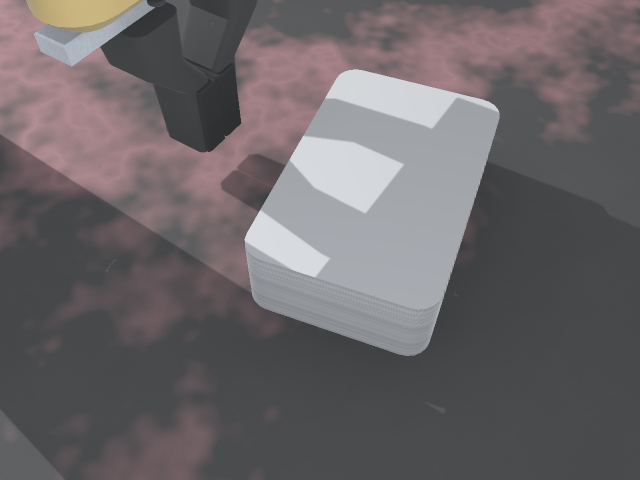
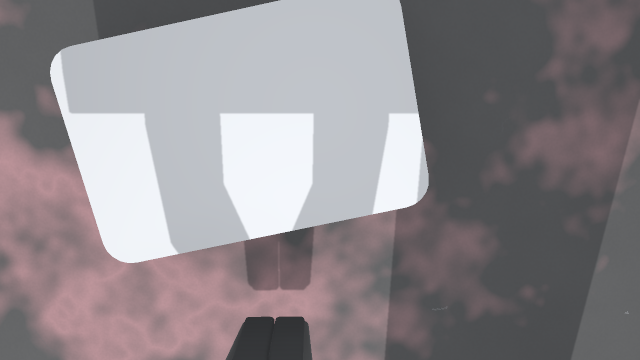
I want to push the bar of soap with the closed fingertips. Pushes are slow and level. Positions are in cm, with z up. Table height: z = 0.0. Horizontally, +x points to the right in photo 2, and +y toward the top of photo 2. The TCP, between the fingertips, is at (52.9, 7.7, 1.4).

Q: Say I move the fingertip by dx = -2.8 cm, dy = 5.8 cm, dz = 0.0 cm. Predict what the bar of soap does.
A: It slides, and turns clockwise by about 35° (seen from above).

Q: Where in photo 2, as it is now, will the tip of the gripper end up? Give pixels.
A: (172, 159)
